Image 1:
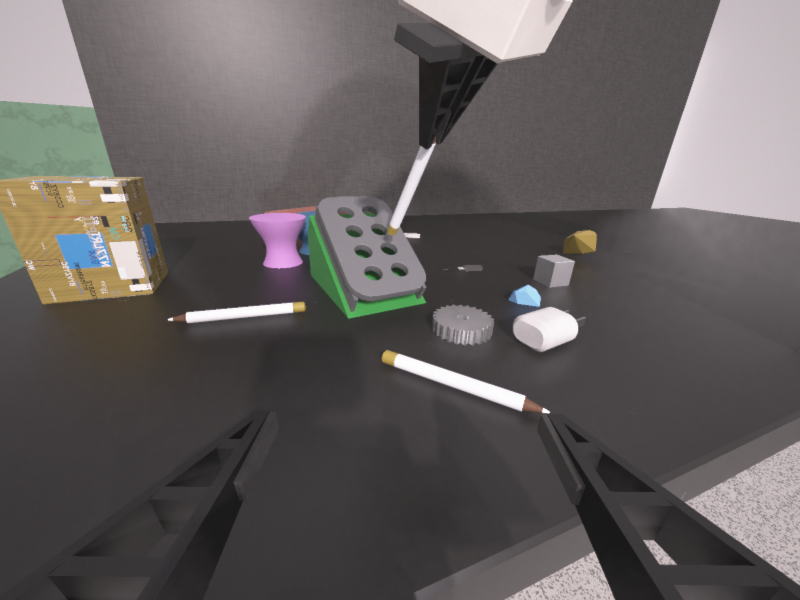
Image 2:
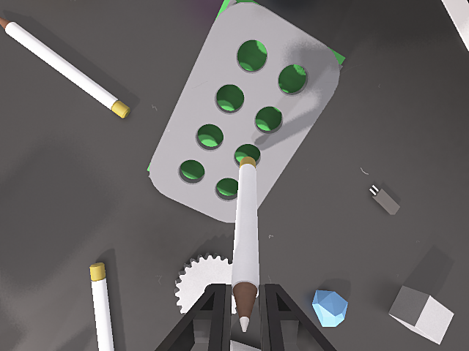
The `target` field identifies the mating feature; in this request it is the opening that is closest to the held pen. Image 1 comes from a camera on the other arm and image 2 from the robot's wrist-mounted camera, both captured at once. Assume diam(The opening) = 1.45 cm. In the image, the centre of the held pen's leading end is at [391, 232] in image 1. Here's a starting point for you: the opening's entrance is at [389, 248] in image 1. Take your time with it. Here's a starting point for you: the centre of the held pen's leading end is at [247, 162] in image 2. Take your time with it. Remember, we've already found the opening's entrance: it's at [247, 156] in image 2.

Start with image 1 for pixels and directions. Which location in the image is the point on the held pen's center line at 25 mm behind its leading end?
[401, 209]
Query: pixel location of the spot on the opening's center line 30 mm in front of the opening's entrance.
[399, 220]
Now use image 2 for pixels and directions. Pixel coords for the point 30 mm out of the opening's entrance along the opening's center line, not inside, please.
[248, 180]
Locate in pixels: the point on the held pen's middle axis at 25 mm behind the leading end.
[247, 188]
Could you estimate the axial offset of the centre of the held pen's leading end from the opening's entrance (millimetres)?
15.3
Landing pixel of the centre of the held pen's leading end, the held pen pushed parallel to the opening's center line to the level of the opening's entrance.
[247, 152]
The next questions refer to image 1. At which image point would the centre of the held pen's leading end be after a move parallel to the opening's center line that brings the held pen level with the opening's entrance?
[386, 246]
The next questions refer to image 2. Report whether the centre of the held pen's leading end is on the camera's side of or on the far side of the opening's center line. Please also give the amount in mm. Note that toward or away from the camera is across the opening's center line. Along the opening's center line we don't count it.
2.8 mm to the camera's side
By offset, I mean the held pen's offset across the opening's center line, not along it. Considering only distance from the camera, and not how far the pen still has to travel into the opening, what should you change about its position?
Move it farther from the camera
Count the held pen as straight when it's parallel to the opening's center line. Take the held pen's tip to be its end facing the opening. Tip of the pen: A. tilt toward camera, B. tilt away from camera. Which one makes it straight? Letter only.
B
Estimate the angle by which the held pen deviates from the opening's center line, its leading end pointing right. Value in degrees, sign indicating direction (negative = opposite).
2
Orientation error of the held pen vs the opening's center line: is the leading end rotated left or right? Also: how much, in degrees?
2° right
